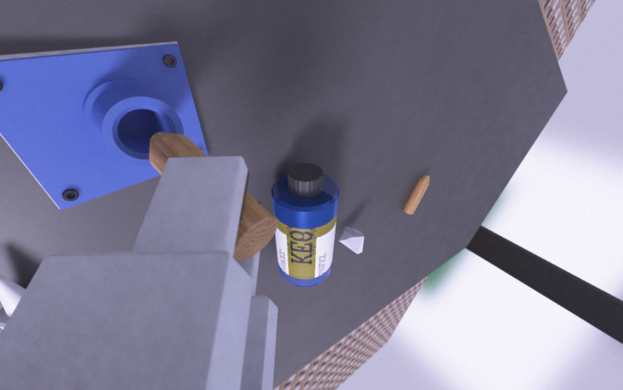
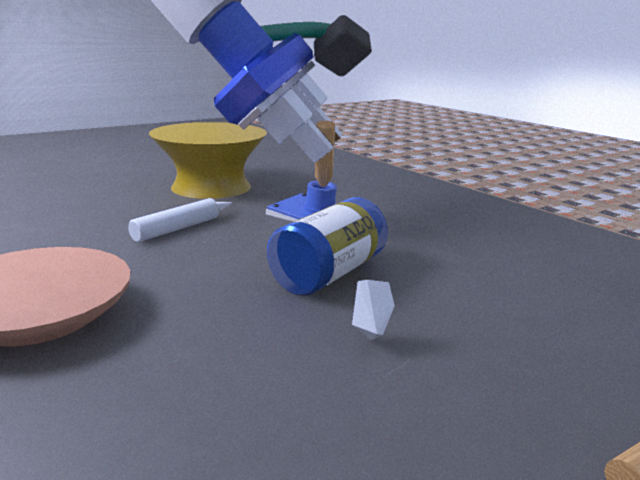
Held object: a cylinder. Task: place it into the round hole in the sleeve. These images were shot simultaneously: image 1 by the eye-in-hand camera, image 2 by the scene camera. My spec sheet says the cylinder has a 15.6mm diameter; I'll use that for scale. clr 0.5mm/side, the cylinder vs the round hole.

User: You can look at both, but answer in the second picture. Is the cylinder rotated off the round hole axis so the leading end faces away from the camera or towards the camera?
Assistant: away
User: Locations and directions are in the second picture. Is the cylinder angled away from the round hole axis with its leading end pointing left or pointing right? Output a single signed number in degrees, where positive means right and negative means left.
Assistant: 3.0
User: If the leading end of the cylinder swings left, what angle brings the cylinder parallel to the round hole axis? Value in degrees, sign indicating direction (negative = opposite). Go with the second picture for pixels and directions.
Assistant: 3.0
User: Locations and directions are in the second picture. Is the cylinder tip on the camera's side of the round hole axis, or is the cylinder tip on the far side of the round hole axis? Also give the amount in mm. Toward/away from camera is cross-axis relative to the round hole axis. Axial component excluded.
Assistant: 4.1 mm to the camera's side
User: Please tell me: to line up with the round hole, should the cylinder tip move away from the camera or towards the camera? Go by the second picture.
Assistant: away
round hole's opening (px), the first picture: [146, 133]
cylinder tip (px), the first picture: [160, 140]
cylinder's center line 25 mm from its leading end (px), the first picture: [196, 177]
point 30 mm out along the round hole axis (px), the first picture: [178, 165]
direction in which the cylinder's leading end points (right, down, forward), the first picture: [-0.72, -0.58, 0.39]
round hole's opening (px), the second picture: [322, 185]
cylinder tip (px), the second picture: [323, 184]
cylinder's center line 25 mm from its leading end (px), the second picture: [324, 159]
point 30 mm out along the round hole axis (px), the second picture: [325, 152]
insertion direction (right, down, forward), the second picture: [-0.09, 0.91, 0.40]
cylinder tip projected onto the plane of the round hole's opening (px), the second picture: [323, 187]
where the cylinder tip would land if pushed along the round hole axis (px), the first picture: [158, 138]
